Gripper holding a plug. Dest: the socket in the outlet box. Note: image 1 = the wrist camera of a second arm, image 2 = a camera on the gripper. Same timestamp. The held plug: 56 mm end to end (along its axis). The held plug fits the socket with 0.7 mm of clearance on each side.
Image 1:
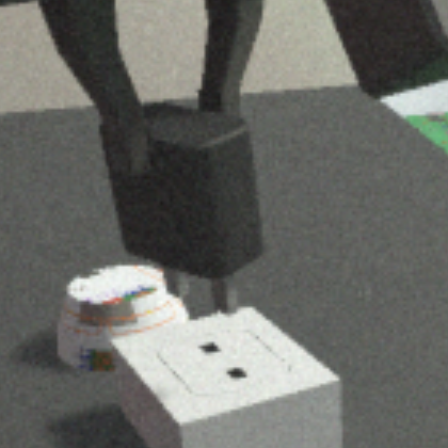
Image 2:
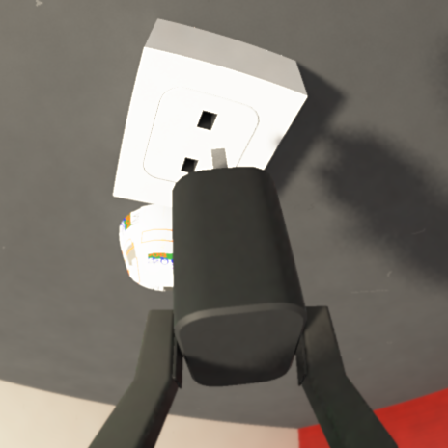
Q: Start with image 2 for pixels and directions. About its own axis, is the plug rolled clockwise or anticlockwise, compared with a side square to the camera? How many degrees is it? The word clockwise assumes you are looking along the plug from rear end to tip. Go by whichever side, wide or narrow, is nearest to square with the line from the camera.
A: Clockwise, 2°
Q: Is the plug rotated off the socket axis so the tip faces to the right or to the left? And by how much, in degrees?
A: Left, 5°
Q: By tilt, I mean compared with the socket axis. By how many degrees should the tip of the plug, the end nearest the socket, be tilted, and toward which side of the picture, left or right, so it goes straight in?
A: 5° to the right
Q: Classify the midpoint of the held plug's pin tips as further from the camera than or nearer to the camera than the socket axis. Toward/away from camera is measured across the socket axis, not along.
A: Nearer
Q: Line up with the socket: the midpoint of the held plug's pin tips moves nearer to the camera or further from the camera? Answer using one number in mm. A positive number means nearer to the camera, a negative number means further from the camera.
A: -3
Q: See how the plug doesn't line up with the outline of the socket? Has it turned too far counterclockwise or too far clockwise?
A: counterclockwise
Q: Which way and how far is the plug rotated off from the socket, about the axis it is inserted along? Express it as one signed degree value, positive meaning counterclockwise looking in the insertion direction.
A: +22°
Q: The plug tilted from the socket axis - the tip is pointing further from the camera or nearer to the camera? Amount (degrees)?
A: Further, 2°
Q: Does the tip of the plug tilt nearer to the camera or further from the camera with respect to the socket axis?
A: Further
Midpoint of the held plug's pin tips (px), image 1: (202, 303)
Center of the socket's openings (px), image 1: (222, 360)
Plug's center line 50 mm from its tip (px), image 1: (176, 145)
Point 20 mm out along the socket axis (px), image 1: (217, 304)
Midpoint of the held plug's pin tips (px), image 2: (220, 183)
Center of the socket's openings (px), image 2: (197, 144)
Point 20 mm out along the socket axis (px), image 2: (194, 181)
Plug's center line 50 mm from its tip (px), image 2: (238, 331)
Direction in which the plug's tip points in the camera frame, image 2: [-0.10, -0.84, 0.53]
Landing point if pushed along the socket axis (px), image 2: (220, 137)
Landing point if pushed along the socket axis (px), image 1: (209, 372)
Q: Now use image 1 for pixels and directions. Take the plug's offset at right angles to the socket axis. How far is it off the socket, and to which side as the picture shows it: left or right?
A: 5 mm to the left
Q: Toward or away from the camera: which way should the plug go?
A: Away from the camera
